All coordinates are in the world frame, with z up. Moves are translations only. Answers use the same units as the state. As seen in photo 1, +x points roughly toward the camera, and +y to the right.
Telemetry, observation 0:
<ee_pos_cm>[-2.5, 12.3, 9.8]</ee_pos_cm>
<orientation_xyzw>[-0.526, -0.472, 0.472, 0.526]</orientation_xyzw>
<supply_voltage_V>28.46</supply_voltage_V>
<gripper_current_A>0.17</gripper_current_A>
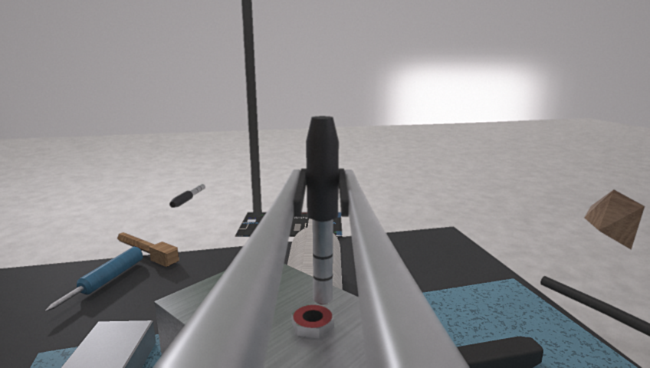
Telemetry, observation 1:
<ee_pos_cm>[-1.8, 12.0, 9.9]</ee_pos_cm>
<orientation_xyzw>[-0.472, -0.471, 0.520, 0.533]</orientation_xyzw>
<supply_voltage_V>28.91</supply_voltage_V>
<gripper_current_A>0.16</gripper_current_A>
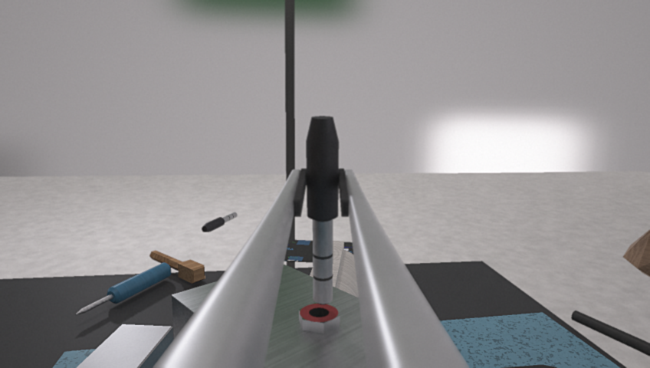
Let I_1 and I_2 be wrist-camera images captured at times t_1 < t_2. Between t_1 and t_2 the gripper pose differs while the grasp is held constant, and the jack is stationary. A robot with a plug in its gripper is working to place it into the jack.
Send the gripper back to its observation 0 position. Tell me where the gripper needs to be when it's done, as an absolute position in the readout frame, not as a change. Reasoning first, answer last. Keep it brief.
Now at [-1.8, 12.0, 9.9]
Move by [-0.7, 0.3, -0.1]
x: -1.8 - 0.7 = -2.5
y: 12.0 + 0.3 = 12.3
z: 9.9 - 0.1 = 9.8
Answer: [-2.5, 12.3, 9.8]
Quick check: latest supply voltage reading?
28.91 V
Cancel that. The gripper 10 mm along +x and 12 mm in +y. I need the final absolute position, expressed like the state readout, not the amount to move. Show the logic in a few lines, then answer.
Now at [-1.8, 12.0, 9.9]
Move by [1.0, 1.2, 0.0]
x: -1.8 + 1.0 = -0.8
y: 12.0 + 1.2 = 13.2
z: 9.9 + 0.0 = 9.9
Answer: [-0.8, 13.2, 9.9]
